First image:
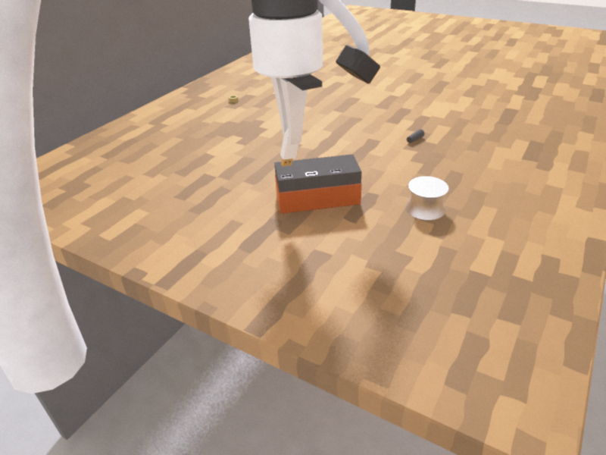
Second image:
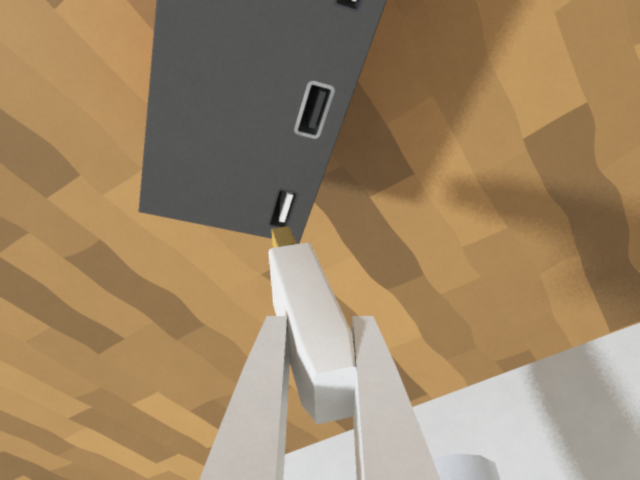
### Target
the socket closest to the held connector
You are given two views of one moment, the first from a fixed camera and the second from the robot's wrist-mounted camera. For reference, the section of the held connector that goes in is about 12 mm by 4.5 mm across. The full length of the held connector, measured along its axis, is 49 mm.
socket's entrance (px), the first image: [286, 176]
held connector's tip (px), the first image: [286, 164]
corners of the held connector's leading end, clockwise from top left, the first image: [280, 164], [289, 163], [291, 165], [282, 166]
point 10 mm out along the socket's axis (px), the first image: [286, 169]
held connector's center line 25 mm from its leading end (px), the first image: [289, 147]
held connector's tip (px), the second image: [281, 247]
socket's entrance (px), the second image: [282, 209]
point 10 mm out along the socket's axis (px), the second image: [282, 232]
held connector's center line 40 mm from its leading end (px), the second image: [322, 360]
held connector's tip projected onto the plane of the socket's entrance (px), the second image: [282, 209]
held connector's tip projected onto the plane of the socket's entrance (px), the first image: [286, 176]
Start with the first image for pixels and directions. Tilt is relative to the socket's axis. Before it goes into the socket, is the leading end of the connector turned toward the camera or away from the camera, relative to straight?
away
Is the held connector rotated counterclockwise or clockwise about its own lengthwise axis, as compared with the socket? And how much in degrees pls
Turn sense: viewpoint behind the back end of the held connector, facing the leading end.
counterclockwise, 16.8°
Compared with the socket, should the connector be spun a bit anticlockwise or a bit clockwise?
clockwise
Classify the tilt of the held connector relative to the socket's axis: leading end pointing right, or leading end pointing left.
left
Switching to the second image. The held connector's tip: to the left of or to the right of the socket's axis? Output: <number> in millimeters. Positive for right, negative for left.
0.0
